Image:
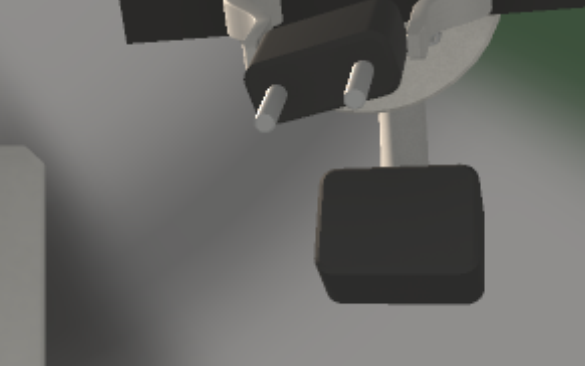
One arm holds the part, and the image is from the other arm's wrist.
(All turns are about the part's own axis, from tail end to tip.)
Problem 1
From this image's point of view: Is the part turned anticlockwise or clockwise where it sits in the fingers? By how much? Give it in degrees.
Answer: 13 degrees anticlockwise
